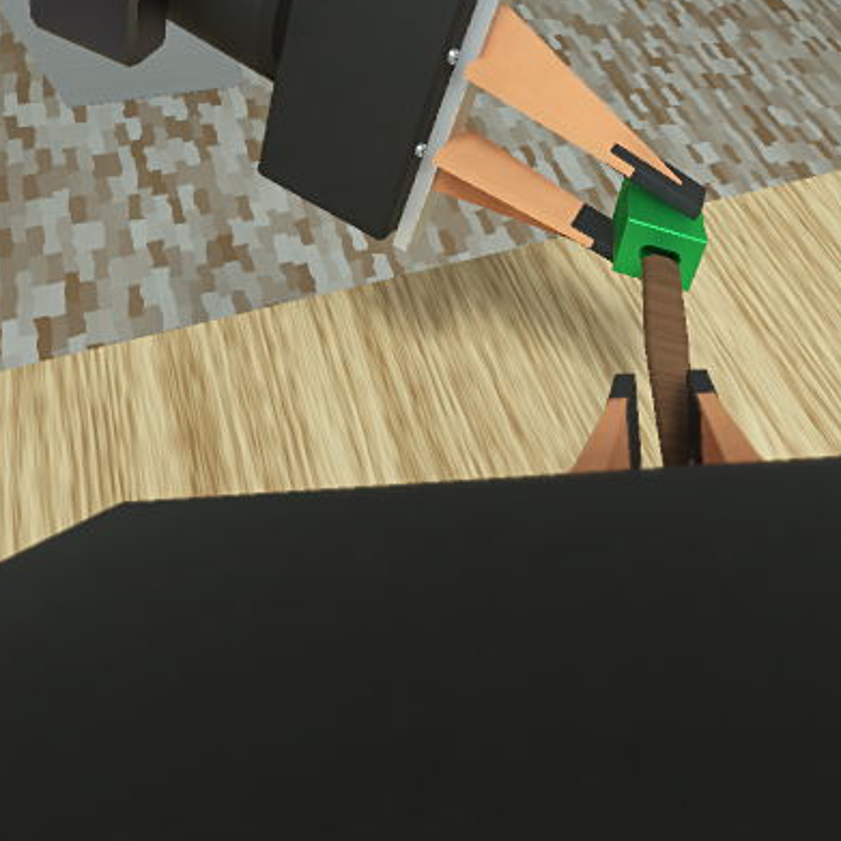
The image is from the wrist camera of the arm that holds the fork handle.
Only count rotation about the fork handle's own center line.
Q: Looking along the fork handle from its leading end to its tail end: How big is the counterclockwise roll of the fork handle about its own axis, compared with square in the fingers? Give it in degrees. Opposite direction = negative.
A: 21

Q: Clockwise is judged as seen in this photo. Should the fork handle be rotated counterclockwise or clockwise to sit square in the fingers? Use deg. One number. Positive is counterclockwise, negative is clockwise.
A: 21

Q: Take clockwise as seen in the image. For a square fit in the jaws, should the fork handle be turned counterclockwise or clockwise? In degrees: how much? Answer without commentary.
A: 21° counterclockwise
